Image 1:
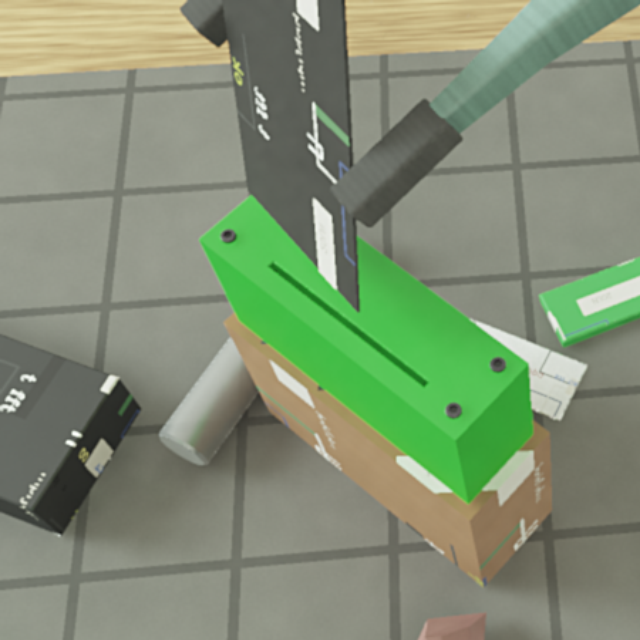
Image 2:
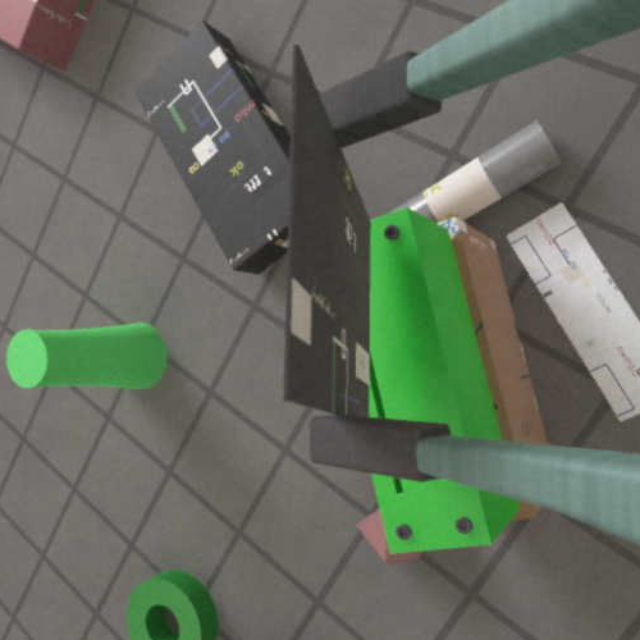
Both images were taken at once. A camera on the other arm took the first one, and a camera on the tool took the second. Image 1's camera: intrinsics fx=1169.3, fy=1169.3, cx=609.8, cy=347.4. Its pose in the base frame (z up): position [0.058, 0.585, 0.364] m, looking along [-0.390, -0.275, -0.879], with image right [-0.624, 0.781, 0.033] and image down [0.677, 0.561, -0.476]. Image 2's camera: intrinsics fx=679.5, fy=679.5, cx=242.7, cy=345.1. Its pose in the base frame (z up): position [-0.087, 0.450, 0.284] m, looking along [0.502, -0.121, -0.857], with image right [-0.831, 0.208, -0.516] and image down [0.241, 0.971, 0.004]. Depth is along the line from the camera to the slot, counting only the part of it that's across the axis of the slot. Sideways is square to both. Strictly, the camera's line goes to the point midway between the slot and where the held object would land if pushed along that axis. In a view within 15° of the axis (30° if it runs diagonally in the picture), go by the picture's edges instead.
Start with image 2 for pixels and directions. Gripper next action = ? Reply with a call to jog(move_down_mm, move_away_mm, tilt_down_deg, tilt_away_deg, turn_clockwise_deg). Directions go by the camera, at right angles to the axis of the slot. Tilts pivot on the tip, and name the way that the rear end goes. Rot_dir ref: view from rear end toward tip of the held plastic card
jog(20.1, 2.0, 8, 14, -12)
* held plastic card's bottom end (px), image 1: [301, 249]
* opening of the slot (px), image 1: [346, 322]
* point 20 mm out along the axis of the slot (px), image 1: [332, 280]
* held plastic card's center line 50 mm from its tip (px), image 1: [286, 83]
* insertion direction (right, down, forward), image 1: [-0.03, 0.48, 0.88]
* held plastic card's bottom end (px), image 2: [368, 320]
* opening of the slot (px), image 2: [376, 394]
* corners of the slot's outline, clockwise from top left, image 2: [351, 301], [357, 299], [402, 491], [396, 492]
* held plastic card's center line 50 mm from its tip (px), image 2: [334, 275]
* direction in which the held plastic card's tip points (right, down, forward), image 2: [0.30, 0.14, 0.94]
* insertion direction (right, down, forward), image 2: [0.52, 0.00, 0.86]
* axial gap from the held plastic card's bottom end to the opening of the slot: 8.1 mm
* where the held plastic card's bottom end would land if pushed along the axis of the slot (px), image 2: [378, 321]
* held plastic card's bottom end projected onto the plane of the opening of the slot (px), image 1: [308, 266]
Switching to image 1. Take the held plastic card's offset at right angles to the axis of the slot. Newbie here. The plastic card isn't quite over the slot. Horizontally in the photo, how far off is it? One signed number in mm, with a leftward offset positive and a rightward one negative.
+4.5 mm
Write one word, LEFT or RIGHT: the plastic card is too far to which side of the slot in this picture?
LEFT
